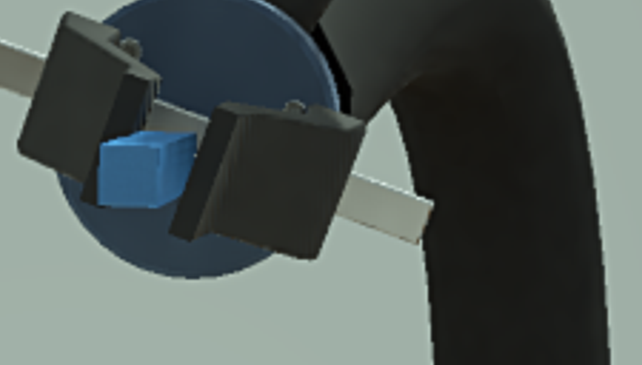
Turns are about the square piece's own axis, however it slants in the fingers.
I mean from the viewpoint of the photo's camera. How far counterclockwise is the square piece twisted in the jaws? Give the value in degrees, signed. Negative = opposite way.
19
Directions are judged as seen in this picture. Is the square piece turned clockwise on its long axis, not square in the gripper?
No
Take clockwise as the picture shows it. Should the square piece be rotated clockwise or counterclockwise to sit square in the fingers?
Clockwise
